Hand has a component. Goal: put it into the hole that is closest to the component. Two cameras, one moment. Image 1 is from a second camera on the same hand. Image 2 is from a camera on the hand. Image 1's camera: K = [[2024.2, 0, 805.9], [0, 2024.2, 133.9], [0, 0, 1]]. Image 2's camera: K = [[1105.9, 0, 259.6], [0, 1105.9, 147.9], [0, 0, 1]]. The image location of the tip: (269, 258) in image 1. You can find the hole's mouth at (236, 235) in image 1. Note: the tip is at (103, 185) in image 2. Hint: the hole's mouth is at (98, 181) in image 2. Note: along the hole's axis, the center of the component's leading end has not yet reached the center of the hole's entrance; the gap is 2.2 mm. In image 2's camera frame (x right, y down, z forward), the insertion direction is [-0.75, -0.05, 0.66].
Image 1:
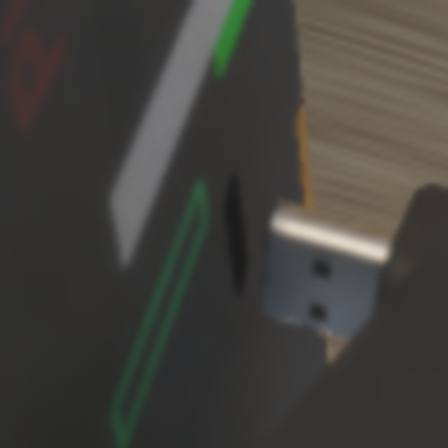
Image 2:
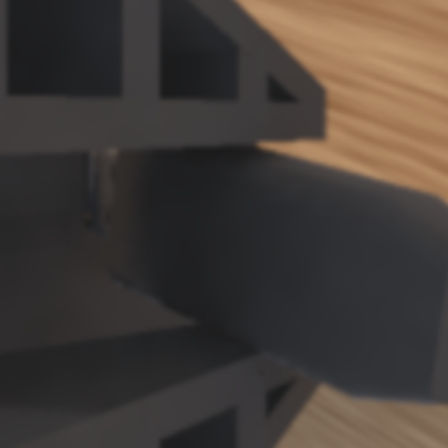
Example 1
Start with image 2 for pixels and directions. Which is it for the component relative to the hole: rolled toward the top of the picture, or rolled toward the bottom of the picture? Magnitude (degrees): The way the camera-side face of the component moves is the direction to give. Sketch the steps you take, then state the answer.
Across its tip, its midline runs from (98, 232) to (108, 138)
Matched to the hole, that would run from (99, 232) to (107, 138)
So it's rolled about 1° toward the top of the picture
Final answer: 1° up
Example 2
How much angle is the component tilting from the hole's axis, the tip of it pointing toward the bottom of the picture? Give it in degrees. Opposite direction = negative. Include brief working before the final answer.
Tip at (103, 185)
30 mm back along its center line: (357, 281)
If it were straight, that would be at (398, 220)
The difference has a component of 64.1 px toward the bottom of the picture
At about 15.23 px/mm, that's 64.1 / 15.23 = 4.2 mm
Its tail end leans asin(4.2 / 30) = 8° that way, so its tip points toward the top of the picture
Final answer: -8
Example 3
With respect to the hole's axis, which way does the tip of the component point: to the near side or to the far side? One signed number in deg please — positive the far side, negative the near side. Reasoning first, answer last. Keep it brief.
Tip at (103, 185)
30 mm back along its center line: (357, 281)
If it were straight, that would be at (398, 220)
The difference has a component of 28.2 px to the near side
At about 8.66 px/mm, that's 28.2 / 8.66 = 3.3 mm
Its tail end leans asin(3.3 / 30) = 6° that way, so its tip points to the far side
Final answer: 6
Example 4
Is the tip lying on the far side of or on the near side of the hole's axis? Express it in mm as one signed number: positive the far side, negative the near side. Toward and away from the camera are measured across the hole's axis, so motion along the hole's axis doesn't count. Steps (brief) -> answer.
Image 2: tip at (103, 185), hole at (98, 181)
Image 1: tip at (269, 258), hole at (236, 235)
Let g be the gap along the axis, d the offset away from image 2's camera, and s the offset downward in image 2
s ≈ 0.3 mm
In image 2 it looks 0.4 mm out along the axis: 0.65 g + 0.76 d = 0.4
In image 1 it looks 1.9 mm out along the axis: 0.97 g + 0.18 d + 0.15 s = 1.9
Solving: g = 2.2 mm, d = -1.3 mm
Final answer: -1.3
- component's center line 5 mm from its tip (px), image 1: (356, 283)
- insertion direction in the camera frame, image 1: [-0.99, -0.11, -0.03]
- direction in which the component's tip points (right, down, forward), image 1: [-0.96, -0.28, -0.03]
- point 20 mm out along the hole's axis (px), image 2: (273, 201)
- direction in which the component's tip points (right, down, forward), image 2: [-0.65, -0.18, 0.73]
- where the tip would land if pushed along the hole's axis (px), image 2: (86, 183)
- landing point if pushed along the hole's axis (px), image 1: (230, 254)
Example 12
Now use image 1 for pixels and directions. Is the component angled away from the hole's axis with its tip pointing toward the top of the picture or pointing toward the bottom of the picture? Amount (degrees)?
10° up
